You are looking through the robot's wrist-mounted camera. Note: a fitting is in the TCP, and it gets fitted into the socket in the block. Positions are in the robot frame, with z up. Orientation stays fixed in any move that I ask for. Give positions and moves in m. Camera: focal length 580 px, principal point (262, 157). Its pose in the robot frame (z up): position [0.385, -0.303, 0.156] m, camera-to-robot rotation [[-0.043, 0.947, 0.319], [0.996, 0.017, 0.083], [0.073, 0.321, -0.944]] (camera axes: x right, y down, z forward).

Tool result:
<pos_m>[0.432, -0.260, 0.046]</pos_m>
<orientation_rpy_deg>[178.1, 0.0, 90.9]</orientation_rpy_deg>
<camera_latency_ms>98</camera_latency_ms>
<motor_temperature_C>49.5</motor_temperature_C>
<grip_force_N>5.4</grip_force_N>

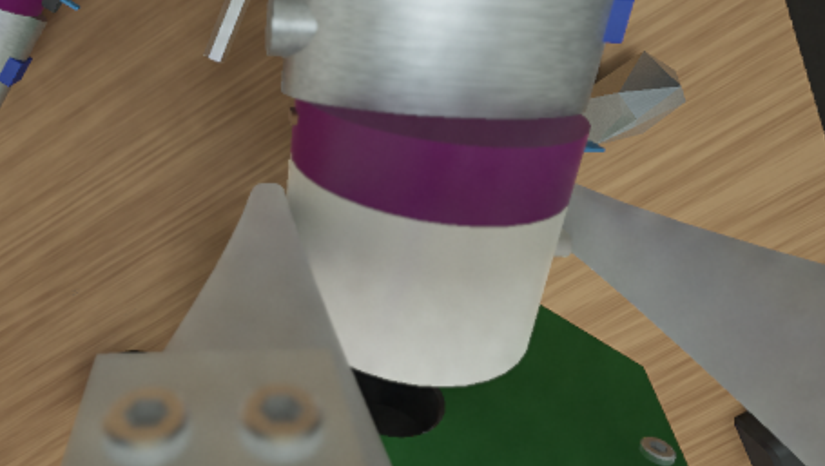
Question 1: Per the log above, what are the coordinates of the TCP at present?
[0.432, -0.260, 0.046]
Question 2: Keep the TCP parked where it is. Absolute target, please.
[0.432, -0.260, 0.046]
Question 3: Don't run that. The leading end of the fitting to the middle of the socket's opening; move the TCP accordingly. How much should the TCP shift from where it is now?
[0.012, 0.001, 0.000]
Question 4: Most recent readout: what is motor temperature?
49.5 C
